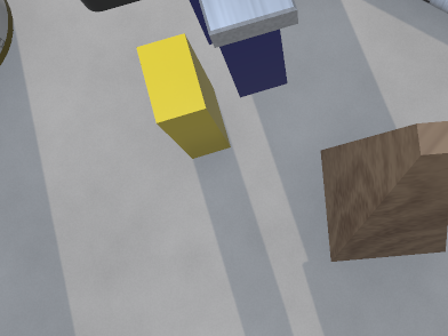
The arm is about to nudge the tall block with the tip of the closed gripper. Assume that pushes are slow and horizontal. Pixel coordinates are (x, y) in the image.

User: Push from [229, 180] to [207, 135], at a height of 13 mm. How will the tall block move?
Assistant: It slides along with almost no turn.
